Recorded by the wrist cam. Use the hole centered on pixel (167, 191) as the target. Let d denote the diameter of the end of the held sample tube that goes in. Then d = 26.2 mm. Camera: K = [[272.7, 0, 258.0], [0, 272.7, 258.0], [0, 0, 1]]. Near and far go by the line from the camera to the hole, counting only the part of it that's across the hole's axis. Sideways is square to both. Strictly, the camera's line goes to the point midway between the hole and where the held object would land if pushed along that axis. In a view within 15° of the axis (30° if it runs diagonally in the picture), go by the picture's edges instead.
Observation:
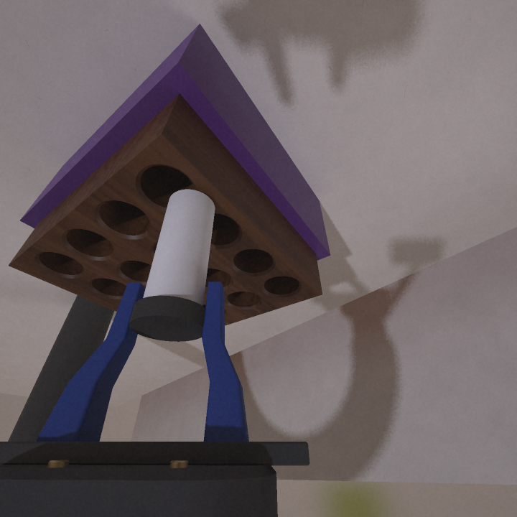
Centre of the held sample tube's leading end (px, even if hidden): (192,205)
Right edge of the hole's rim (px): (193,199)
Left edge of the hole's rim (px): (139,181)
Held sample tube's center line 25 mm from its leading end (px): (185,239)
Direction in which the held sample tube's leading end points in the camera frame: [0.00, -0.82, 0.57]
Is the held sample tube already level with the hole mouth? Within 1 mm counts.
Yes
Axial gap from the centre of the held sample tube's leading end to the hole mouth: 1 mm
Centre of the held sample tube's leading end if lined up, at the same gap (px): (166,192)
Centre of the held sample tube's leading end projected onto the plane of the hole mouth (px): (192,204)
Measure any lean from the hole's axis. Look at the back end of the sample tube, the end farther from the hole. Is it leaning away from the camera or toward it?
Away
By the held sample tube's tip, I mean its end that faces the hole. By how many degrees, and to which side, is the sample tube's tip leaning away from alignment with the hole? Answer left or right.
1.8 degrees, left
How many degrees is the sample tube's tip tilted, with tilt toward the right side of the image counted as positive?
-1.8°
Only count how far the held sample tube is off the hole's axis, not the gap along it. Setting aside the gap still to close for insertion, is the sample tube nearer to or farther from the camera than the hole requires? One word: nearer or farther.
farther
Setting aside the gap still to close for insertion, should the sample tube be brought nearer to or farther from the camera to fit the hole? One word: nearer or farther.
nearer
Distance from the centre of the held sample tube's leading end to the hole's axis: 16 mm
